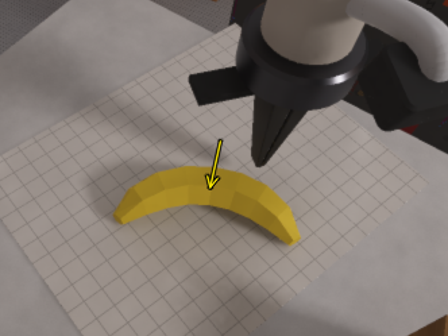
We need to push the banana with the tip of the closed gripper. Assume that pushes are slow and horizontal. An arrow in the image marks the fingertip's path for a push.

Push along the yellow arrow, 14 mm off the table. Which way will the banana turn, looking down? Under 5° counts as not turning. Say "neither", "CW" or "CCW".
neither
